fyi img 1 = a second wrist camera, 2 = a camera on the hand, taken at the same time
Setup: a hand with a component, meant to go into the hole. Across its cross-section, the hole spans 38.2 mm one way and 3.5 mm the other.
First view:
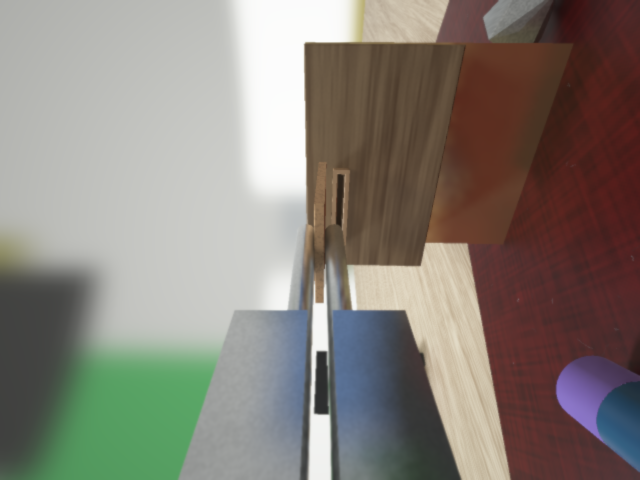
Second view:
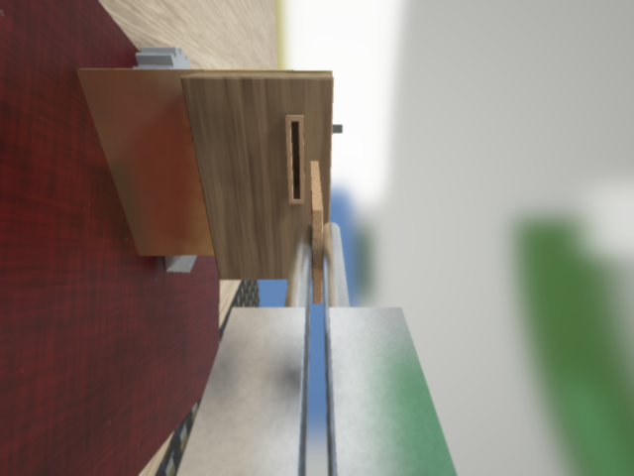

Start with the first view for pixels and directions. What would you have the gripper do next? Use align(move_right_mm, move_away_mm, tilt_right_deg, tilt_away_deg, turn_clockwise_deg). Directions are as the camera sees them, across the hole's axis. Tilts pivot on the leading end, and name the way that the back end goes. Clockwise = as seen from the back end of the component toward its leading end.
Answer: align(8.3, 12.1, 0, 1, 0)
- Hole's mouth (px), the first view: (339, 210)
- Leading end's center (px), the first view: (322, 204)
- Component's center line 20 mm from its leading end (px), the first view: (321, 223)
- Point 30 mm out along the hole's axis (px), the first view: (341, 239)
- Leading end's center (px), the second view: (314, 202)
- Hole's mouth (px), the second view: (295, 163)
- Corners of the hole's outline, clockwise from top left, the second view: (290, 121), (298, 121), (300, 199), (293, 199)
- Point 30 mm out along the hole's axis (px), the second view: (293, 186)
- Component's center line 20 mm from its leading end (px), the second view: (315, 224)
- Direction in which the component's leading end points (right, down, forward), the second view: [-0.03, -0.53, 0.85]
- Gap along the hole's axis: 19.1 mm
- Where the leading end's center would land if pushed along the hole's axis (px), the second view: (313, 186)
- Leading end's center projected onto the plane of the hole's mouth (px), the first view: (323, 188)
